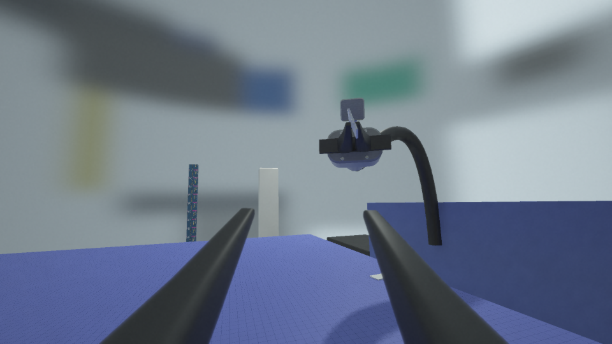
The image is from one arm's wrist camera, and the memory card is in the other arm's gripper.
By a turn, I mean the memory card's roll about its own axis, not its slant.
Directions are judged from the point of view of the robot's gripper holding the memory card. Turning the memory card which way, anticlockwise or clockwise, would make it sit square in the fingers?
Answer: Anticlockwise

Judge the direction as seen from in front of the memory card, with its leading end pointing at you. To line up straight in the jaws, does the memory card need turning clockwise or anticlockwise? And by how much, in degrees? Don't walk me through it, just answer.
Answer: 17.9° clockwise

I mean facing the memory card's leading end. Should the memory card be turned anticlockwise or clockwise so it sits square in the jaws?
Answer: Clockwise
